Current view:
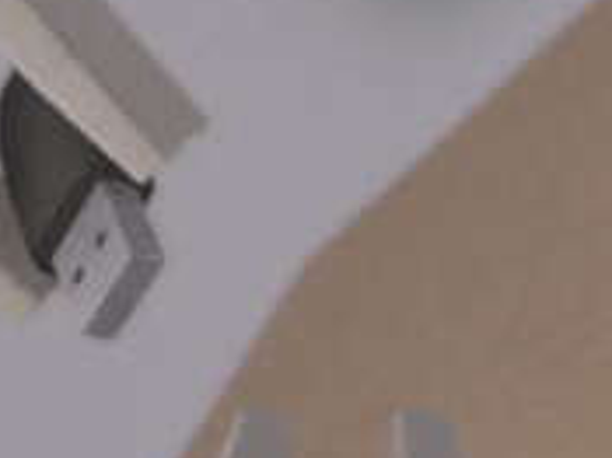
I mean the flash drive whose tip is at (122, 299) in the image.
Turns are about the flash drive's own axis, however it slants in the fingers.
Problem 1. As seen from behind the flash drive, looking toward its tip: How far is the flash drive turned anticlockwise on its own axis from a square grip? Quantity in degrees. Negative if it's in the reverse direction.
-10

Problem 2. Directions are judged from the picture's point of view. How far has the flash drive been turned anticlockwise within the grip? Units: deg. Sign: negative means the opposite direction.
10

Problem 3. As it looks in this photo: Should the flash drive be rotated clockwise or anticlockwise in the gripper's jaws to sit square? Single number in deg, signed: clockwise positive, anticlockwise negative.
10

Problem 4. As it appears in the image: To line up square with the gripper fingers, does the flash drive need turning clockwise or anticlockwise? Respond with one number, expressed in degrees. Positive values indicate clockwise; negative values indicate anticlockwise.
10
